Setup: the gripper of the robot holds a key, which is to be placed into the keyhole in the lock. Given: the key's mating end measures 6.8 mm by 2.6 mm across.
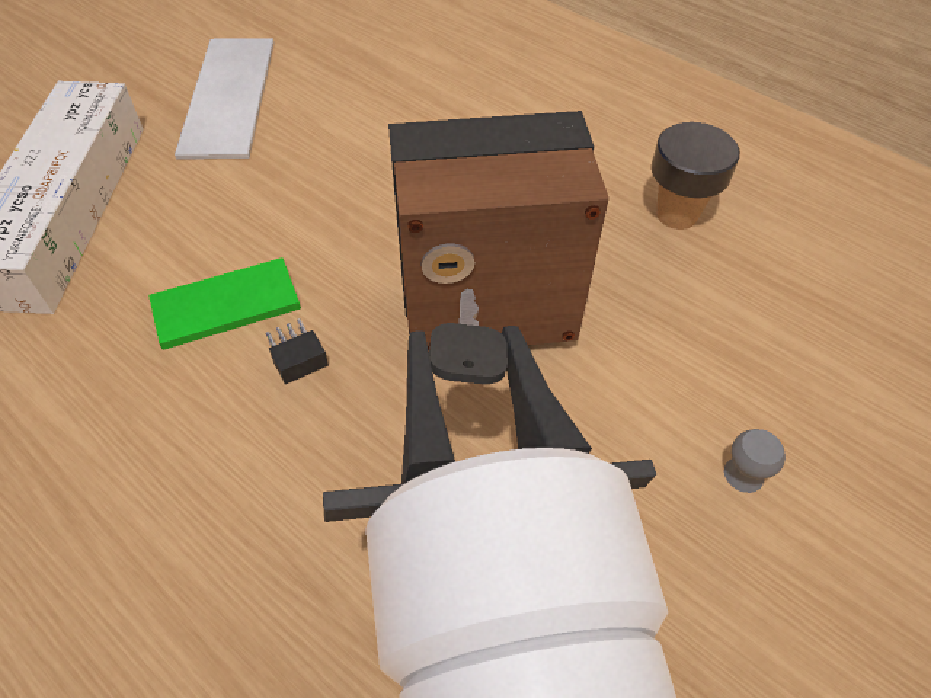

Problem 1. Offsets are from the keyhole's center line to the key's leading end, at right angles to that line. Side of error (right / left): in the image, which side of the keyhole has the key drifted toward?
Right
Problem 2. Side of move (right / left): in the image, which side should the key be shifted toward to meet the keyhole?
Left
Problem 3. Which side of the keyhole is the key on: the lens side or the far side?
the far side
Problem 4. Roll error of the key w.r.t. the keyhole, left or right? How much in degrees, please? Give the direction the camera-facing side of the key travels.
Can't tell exactly from this view: probably between 13° left and 16° right. I'd look again from closer, or from another side.
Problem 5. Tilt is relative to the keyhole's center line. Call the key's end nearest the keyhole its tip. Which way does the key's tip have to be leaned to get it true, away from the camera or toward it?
Toward
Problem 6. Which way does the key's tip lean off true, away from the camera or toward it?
Away
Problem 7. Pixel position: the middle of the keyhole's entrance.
[448, 265]
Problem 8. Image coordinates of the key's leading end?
[469, 292]
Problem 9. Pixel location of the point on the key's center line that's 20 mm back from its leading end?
[468, 324]
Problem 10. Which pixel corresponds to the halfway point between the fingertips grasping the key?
[463, 333]
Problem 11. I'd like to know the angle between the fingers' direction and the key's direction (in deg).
21
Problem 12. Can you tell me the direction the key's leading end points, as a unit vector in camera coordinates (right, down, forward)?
[0.02, -0.64, 0.77]
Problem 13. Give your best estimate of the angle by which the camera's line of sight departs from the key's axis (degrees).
36
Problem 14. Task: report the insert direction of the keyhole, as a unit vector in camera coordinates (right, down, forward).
[-0.12, -0.80, 0.59]
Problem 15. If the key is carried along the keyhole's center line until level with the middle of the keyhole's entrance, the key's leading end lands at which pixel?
[465, 266]
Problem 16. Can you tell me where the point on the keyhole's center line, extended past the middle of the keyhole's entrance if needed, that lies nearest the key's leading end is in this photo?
[452, 291]
